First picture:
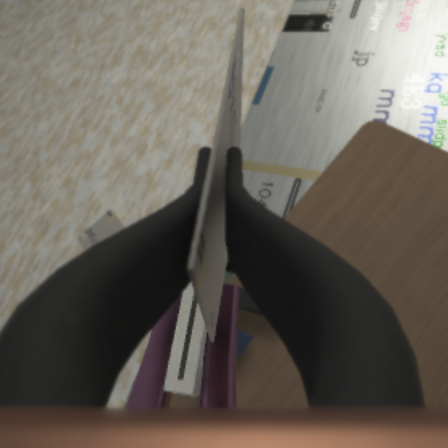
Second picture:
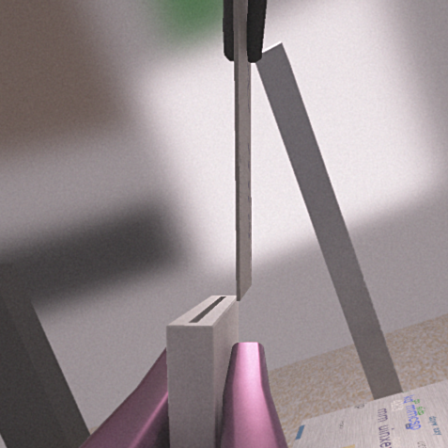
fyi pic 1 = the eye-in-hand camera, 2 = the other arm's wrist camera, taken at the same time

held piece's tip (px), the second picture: (245, 291)
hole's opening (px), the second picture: (211, 306)
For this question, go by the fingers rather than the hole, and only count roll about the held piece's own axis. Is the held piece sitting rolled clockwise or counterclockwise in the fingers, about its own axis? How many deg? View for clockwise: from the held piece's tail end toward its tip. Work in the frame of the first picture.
8° clockwise
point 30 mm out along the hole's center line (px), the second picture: (209, 182)
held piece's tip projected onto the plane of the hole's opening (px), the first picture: (226, 259)
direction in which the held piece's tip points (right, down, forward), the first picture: [-0.02, 0.49, 0.87]
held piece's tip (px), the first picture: (226, 257)
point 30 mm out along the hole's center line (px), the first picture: (190, 264)
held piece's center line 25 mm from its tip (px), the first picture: (225, 232)
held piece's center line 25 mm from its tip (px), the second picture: (245, 197)
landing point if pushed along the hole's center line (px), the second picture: (245, 302)
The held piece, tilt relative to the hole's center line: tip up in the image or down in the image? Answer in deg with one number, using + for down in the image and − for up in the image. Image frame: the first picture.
0
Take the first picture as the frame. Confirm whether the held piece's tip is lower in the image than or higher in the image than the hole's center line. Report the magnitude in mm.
10 mm higher
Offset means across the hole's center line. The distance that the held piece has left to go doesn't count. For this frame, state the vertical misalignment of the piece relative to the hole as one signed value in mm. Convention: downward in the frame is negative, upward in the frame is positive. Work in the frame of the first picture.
+10 mm
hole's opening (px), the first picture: (197, 288)
